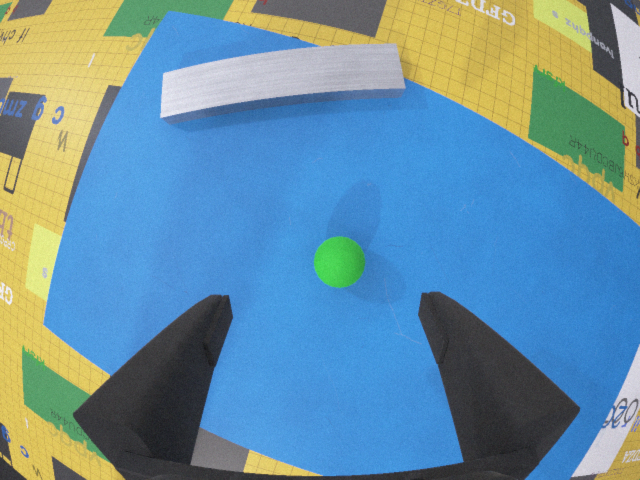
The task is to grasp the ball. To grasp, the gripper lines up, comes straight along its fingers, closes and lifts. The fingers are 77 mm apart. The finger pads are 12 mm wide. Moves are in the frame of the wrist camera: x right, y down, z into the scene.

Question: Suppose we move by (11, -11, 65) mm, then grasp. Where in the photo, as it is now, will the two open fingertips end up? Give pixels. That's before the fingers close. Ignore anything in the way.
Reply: (278, 267) and (406, 265)

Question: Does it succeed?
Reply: No.

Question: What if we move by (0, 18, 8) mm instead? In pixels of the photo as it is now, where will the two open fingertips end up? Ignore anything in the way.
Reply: (237, 342) and (412, 340)

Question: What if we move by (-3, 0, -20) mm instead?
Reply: (209, 316) and (428, 314)

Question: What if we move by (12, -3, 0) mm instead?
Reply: (259, 299) and (446, 295)

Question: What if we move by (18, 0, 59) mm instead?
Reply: (289, 286) and (419, 283)

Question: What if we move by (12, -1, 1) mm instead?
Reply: (260, 304) and (446, 299)

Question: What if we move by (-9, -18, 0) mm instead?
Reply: (209, 261) and (399, 259)

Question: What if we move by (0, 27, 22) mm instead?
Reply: (244, 350) and (402, 348)

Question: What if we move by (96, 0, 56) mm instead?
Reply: (421, 286) and (528, 279)
